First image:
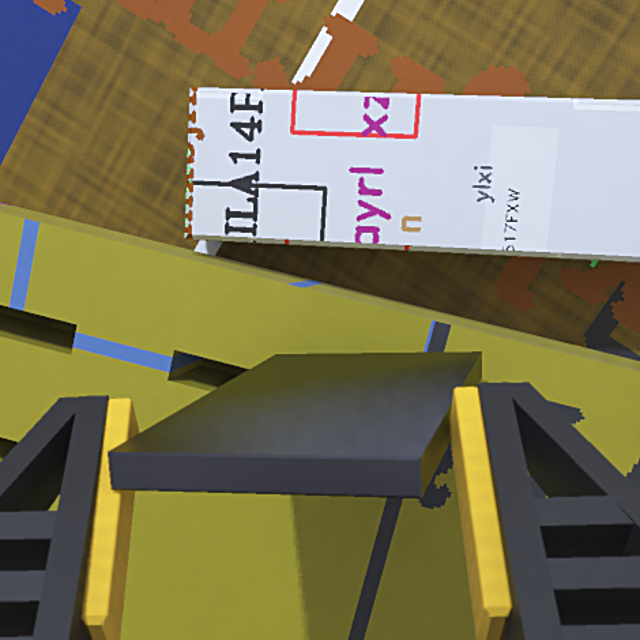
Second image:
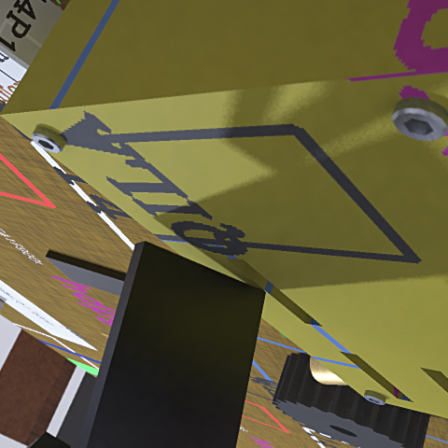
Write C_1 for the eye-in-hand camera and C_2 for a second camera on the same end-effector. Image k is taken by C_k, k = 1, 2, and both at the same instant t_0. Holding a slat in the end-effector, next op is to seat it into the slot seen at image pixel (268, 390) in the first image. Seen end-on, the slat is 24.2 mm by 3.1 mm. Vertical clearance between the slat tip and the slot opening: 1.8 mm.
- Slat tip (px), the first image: (376, 365)
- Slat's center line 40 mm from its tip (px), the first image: (287, 447)
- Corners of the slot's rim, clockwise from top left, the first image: (174, 349), (373, 401), (365, 432), (167, 380)
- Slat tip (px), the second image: (203, 267)
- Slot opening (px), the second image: (276, 293)
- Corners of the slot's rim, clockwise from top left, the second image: (224, 257), (243, 259), (323, 326), (305, 323)
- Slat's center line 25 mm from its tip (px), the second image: (163, 432)
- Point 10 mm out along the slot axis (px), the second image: (255, 351)
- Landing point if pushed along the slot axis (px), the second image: (207, 257)
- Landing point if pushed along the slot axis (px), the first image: (377, 364)
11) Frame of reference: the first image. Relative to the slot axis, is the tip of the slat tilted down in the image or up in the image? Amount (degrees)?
Up, 4°
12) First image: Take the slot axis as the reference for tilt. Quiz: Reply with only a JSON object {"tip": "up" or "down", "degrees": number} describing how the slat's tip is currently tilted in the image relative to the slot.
{"tip": "up", "degrees": 4}
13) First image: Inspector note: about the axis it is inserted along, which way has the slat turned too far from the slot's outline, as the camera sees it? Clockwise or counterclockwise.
counterclockwise
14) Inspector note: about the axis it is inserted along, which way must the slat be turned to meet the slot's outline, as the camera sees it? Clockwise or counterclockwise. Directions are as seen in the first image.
clockwise
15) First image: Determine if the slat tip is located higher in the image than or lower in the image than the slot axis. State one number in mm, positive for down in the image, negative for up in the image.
-3.4
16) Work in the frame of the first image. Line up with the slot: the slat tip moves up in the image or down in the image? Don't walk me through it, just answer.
Down
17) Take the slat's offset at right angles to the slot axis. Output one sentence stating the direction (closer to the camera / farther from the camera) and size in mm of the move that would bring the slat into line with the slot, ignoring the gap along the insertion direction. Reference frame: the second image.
Move it 4.4 mm farther from the camera.
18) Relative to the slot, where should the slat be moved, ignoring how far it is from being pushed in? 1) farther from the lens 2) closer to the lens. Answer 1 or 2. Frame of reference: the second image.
1
